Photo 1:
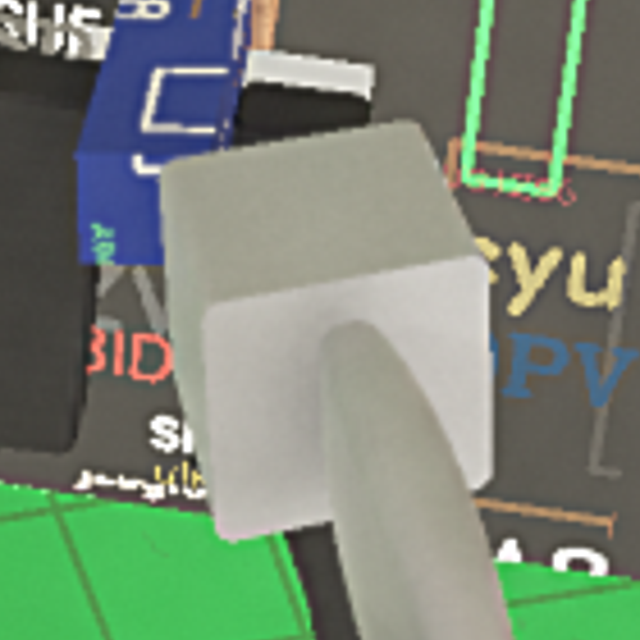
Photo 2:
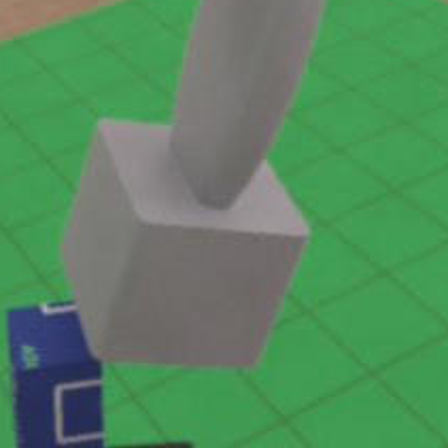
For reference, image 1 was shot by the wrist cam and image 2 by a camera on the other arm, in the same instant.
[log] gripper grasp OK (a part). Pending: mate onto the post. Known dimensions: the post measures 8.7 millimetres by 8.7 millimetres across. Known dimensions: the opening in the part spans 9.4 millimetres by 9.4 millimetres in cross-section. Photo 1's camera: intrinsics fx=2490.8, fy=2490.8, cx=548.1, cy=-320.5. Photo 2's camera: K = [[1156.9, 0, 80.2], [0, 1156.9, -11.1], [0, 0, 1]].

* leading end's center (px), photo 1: (296,249)
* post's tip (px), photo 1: (143,210)
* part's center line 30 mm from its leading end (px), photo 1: (408,552)
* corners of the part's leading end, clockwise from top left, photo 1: (156,159), (420,115), (426,334), (172,383)
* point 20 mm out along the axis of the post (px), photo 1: (98,404)
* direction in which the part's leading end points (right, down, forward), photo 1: [-0.30, -0.36, 0.89]
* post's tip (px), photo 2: (52,332)
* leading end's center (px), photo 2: (153,306)
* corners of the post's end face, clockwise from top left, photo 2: (5,309), (87,298), (102,357), (15,369)
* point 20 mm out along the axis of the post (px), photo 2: (45,172)
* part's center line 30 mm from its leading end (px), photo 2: (243,49)
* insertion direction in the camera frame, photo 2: [0.02, 0.89, 0.45]
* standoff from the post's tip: 2.6 mm
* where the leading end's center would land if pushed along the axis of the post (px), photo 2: (153,325)
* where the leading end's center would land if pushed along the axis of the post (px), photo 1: (299,227)

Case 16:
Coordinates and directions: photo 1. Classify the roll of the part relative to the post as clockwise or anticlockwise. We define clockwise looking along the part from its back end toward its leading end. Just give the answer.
anticlockwise

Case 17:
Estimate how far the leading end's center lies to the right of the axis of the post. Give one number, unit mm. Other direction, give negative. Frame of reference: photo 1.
+10.4

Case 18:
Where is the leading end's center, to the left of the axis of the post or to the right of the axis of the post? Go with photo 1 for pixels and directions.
right

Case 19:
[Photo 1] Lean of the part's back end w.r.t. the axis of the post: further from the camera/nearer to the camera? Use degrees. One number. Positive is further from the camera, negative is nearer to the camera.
-4

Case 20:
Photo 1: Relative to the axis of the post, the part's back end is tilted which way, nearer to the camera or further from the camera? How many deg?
nearer, 4 deg

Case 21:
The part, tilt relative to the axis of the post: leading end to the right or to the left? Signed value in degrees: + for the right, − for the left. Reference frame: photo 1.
-16

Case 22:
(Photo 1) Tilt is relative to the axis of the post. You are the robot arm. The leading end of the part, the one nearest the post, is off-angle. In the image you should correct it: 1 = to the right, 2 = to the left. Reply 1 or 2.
1
